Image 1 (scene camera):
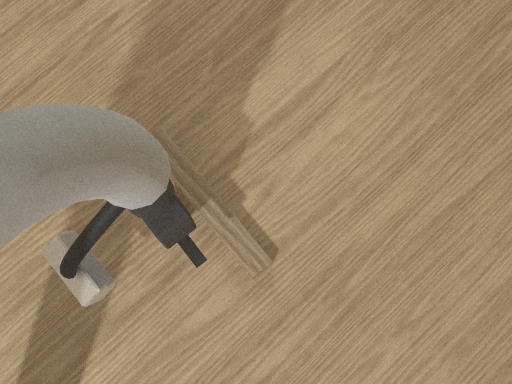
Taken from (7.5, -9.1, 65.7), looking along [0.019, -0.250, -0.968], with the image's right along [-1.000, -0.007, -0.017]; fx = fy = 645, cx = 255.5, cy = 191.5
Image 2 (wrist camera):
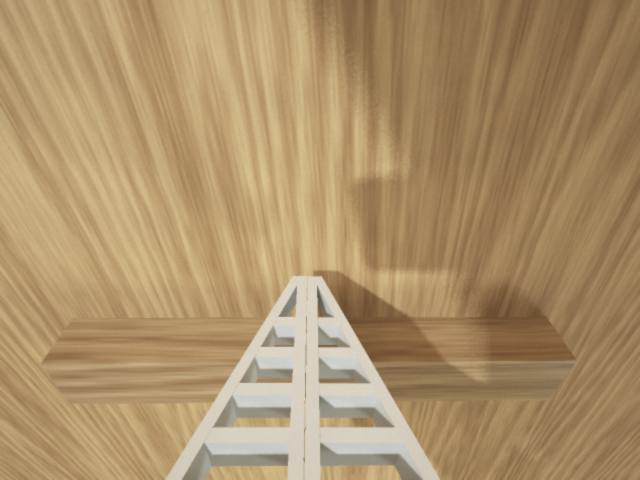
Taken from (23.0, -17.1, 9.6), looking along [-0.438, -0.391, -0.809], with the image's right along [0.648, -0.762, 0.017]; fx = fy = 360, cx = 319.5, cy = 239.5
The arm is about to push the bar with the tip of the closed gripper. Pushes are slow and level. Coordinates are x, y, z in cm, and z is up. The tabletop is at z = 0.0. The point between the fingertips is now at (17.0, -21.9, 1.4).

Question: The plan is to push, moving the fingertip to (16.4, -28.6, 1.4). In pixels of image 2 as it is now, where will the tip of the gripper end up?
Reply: (429, 374)

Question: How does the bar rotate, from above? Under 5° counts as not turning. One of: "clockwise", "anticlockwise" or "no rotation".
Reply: clockwise
